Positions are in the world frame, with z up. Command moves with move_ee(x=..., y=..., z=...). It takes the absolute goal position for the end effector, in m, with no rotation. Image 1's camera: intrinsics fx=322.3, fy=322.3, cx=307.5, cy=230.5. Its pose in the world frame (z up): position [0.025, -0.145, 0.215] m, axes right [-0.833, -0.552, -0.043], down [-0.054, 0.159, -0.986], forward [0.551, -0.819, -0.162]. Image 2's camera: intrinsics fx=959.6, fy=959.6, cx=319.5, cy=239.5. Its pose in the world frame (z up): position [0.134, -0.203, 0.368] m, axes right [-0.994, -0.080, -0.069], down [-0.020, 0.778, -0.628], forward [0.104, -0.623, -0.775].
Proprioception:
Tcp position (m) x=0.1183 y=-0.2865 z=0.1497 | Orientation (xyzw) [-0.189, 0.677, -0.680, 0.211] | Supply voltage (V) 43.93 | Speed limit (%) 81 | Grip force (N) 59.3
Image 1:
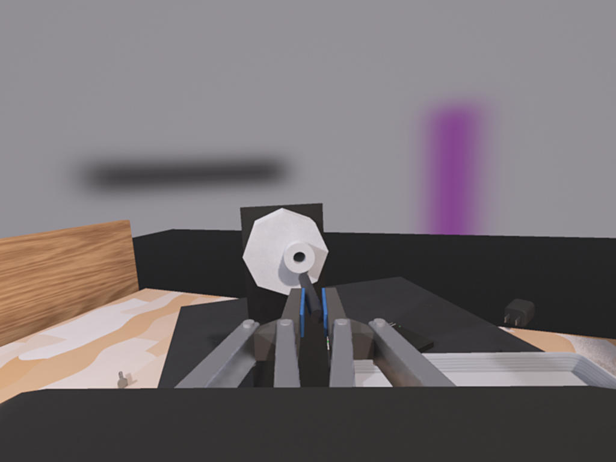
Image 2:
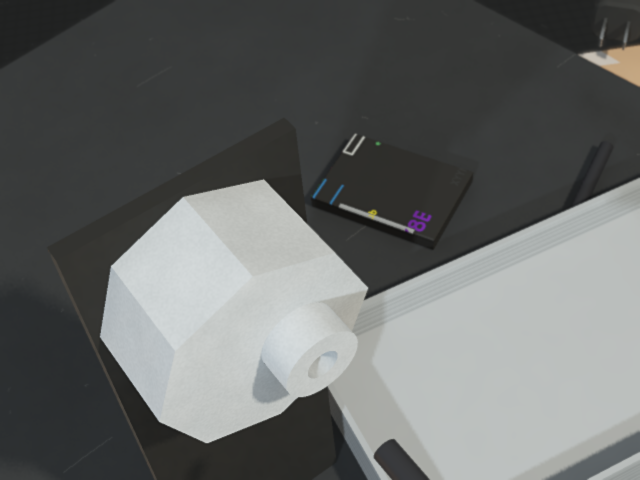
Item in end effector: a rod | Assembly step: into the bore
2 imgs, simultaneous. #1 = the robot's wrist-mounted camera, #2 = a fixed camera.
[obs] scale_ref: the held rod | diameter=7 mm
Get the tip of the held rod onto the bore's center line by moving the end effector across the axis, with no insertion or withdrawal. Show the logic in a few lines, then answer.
Now at x=0.1183 y=-0.2865 z=0.1497
Move by x=0.0000 y=0.0000 z=0.0072
x: 0.1183 + 0.0000 = 0.1183
y: -0.2865 + 0.0000 = -0.2865
z: 0.1497 + 0.0072 = 0.1569
So: move_ee(x=0.1183, y=-0.2865, z=0.1569)
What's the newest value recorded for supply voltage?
43.93 V
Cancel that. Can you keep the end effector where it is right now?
move_ee(x=0.1183, y=-0.2865, z=0.1497)
